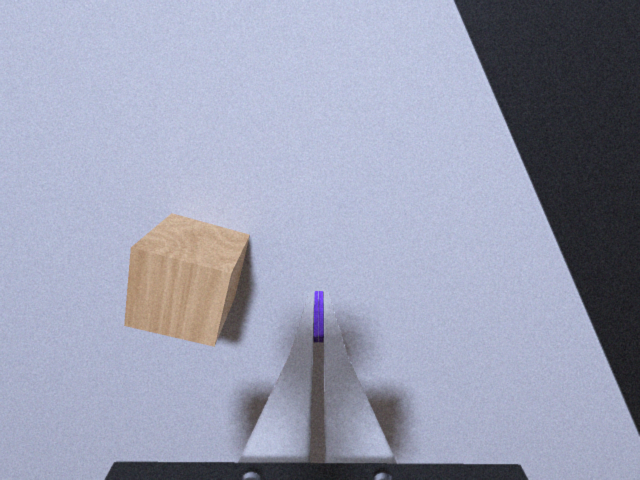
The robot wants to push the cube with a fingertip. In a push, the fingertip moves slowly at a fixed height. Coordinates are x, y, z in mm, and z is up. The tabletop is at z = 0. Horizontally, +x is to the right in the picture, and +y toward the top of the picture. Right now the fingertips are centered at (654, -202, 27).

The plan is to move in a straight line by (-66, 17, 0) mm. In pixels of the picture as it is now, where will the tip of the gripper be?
(193, 266)

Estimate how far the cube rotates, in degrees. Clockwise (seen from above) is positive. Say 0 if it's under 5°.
-27
